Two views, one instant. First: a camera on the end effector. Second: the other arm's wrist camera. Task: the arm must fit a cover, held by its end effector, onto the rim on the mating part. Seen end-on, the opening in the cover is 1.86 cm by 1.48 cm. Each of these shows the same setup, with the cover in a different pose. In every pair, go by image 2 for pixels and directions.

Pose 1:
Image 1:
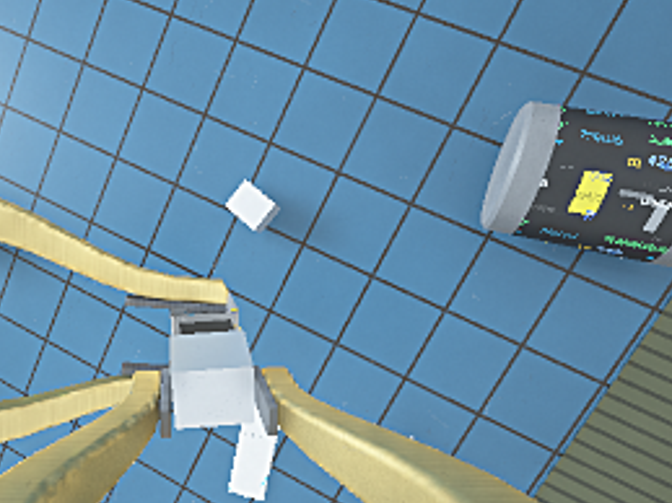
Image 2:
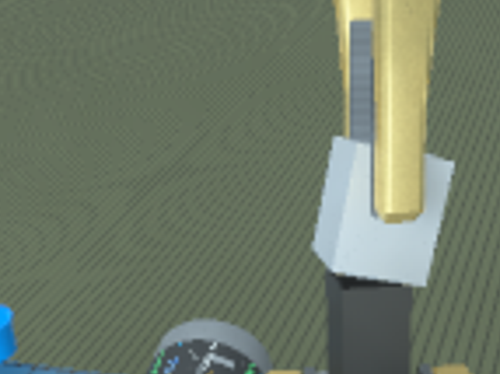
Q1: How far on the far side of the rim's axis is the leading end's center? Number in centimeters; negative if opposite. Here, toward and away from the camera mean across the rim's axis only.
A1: -0.05
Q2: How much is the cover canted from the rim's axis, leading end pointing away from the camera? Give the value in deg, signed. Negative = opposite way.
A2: -3
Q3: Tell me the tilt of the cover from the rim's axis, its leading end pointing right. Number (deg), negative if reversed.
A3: -12
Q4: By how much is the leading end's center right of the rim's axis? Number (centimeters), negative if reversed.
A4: -0.02
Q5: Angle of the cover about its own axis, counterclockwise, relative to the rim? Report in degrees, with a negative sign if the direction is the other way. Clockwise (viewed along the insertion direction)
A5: 0
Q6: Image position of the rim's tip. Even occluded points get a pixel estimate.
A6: (366, 277)

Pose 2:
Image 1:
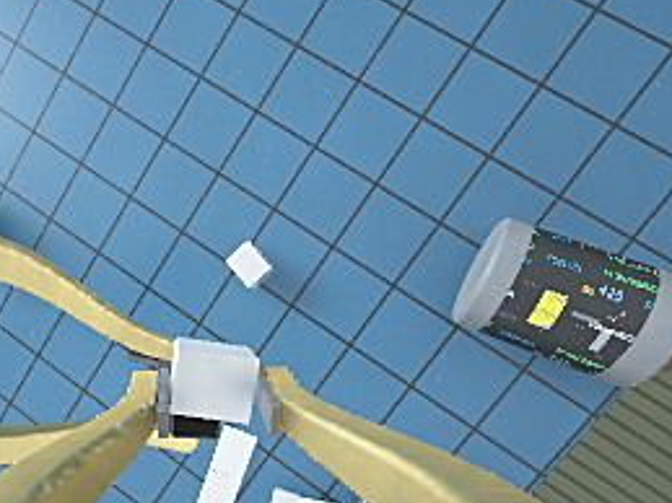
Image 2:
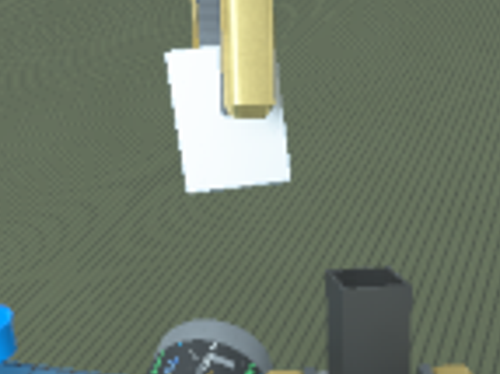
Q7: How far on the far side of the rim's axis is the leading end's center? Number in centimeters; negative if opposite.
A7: -0.23
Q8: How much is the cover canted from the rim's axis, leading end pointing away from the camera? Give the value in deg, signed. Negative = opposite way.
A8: -1
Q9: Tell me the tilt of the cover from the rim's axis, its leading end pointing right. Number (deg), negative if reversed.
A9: 5
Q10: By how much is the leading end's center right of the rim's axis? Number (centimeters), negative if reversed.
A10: -2.29
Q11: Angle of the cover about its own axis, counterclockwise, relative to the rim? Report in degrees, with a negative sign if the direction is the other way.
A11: -5
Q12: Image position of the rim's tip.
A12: (366, 277)

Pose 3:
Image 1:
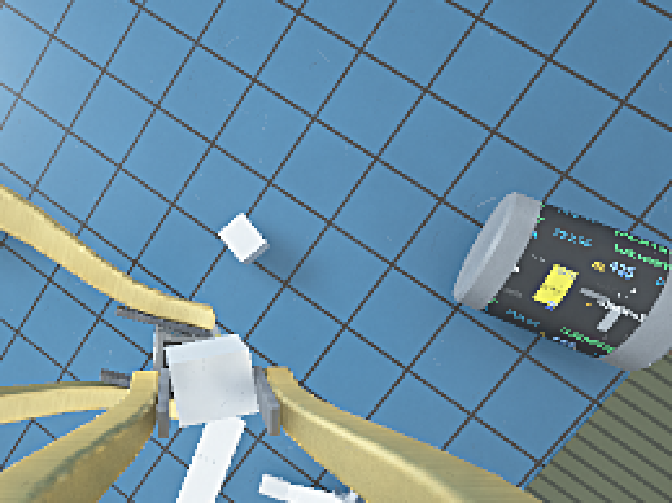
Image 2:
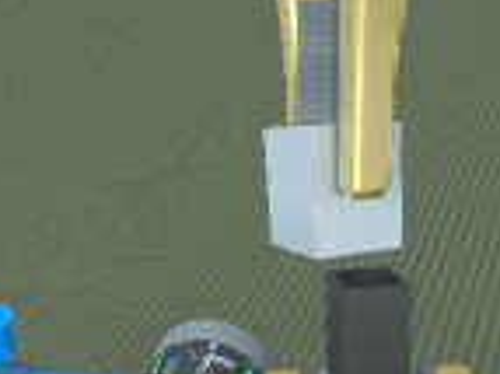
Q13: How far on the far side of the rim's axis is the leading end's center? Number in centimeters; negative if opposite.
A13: 0.27
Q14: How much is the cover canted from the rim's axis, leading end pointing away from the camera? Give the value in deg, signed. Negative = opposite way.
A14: -1
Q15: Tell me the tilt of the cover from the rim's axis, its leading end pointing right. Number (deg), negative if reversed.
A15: 2
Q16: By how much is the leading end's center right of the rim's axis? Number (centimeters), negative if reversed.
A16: -0.60
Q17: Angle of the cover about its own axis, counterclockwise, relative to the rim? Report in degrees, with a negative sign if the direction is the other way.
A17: 16
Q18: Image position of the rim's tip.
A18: (366, 277)

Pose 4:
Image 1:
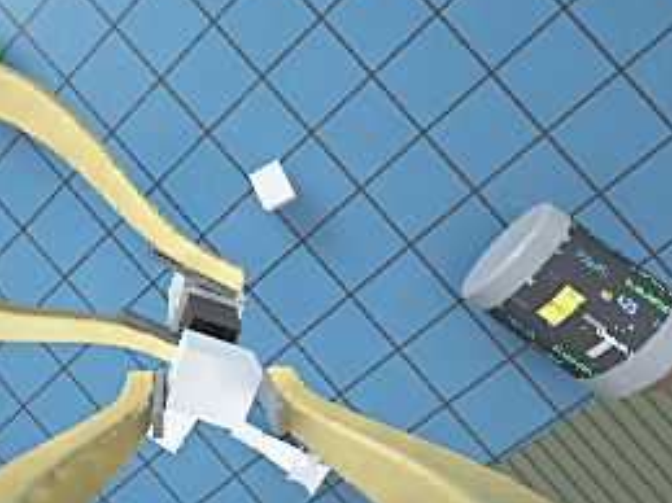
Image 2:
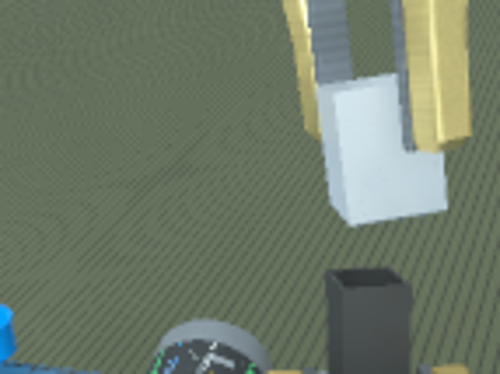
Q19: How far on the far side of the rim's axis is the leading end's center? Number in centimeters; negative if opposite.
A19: 0.08
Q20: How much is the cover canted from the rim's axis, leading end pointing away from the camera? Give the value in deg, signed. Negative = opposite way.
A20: 4
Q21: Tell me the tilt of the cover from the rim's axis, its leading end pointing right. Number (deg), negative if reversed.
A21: 6
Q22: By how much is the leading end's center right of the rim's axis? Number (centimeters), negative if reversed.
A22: 0.34
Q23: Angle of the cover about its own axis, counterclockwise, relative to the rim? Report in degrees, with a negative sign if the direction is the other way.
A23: -2
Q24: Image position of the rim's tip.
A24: (366, 277)
